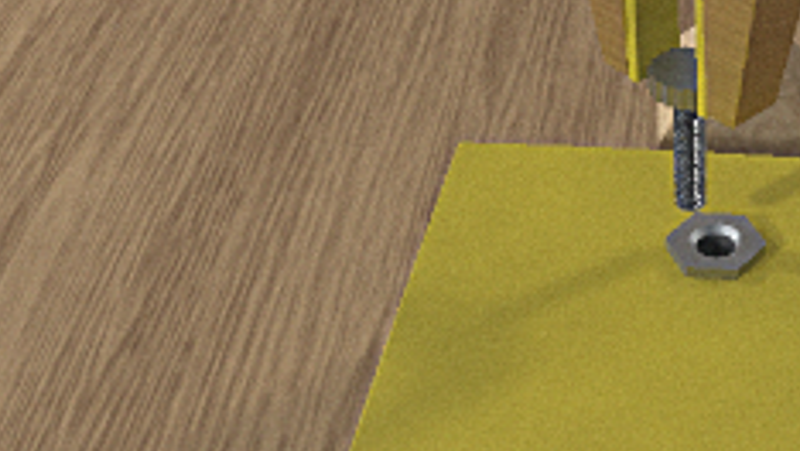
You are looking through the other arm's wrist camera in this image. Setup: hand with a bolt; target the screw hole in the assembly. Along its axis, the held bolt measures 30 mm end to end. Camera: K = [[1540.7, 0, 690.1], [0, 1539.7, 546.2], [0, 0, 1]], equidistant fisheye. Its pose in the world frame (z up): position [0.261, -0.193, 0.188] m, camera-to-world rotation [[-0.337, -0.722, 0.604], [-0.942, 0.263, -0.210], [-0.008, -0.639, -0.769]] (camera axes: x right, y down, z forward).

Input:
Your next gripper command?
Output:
Shift the bolt 4.6 mm right and 3.9 mm toward the camera. Then guide it straight in.
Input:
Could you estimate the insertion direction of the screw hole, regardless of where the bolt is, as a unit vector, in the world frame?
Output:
[0.00, 0.00, -1.00]
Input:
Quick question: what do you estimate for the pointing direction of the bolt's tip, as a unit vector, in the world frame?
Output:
[0.01, 0.00, -1.00]
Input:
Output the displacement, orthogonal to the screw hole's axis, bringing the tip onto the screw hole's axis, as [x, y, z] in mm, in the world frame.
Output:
[-5.3, -3.0, 0.0]
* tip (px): [690, 202]
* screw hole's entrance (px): [715, 240]
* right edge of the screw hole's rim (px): [735, 240]
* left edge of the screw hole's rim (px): [695, 240]
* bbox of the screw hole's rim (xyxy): [695, 228, 735, 252]
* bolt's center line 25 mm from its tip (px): [689, 90]
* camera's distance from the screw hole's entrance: 28.7 cm
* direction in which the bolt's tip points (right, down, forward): [0.01, 0.64, 0.77]
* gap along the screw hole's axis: 5.9 mm
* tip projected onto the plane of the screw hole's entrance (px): [690, 227]
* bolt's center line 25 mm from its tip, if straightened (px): [689, 90]
